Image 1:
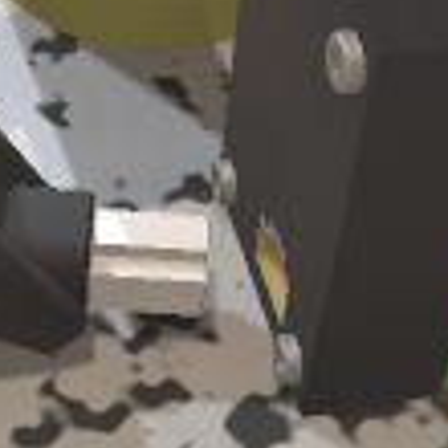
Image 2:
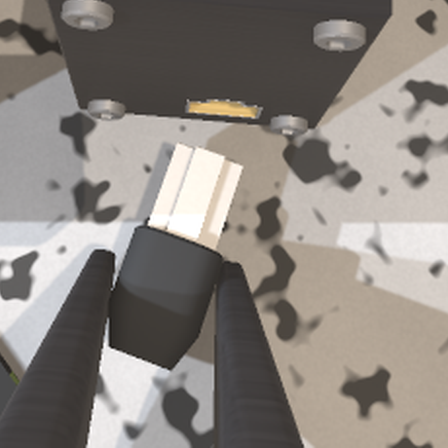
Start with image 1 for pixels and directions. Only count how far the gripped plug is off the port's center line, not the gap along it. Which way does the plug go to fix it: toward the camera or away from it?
Toward the camera, 0.9 mm.

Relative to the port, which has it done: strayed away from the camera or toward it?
away

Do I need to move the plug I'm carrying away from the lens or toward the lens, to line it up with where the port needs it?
I need to move it toward the lens.

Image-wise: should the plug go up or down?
Down

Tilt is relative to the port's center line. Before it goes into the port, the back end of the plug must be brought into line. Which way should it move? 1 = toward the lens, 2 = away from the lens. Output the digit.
1

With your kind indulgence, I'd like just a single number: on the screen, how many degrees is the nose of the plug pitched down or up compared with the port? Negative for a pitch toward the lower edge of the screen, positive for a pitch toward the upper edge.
-11°

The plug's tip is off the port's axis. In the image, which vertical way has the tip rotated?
Down
